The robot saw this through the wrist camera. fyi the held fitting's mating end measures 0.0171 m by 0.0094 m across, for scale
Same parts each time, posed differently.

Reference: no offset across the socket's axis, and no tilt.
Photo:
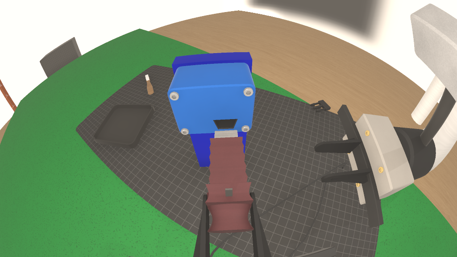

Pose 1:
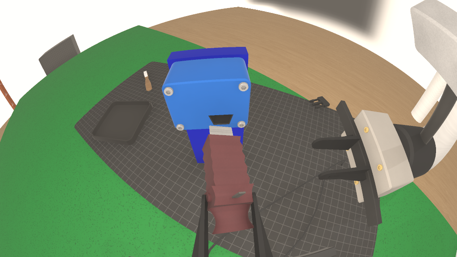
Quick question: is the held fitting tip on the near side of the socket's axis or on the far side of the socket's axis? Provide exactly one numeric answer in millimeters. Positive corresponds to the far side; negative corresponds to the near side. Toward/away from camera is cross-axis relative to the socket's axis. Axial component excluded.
-2.5
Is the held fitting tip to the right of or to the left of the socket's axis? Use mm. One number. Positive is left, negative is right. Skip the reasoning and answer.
+2.1
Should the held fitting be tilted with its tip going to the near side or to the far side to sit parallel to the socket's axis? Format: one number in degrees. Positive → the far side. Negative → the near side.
+6
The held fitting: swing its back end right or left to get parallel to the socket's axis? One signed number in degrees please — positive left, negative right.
+6
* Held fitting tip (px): [218, 129]

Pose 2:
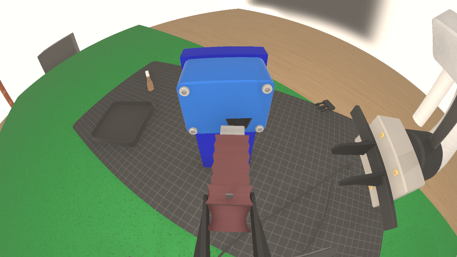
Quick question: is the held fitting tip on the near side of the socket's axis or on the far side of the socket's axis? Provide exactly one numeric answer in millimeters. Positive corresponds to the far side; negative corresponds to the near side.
+1.6
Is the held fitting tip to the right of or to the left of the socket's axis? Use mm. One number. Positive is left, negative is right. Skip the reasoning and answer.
+4.9
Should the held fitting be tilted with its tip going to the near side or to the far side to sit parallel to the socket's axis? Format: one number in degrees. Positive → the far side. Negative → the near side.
+7
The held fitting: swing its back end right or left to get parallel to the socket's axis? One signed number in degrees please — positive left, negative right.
-6
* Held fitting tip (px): [232, 129]

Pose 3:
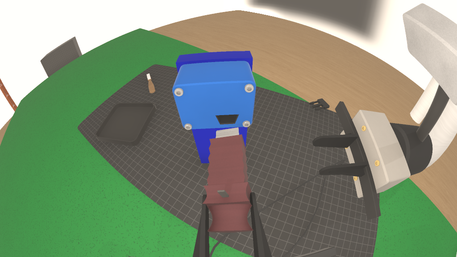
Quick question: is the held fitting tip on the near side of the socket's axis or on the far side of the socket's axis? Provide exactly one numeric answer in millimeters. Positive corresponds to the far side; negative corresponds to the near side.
-3.8
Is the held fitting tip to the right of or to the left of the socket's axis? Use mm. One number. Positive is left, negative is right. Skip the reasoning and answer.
-0.4
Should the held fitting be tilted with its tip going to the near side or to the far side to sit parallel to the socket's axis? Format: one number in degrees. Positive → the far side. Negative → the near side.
+2
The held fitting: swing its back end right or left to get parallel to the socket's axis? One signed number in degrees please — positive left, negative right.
-2
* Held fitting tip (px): [228, 132]

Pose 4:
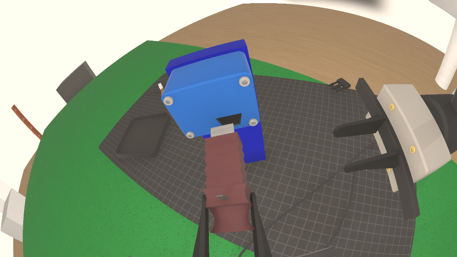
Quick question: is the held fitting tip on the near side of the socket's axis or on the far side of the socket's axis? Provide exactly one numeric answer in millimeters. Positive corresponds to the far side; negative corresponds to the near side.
+2.6
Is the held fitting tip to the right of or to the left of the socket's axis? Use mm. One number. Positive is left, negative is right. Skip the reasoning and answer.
+5.4
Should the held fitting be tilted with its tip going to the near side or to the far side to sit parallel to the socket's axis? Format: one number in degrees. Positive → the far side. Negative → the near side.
+8
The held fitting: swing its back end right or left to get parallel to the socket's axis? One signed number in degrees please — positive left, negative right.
+2
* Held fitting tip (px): [223, 128]
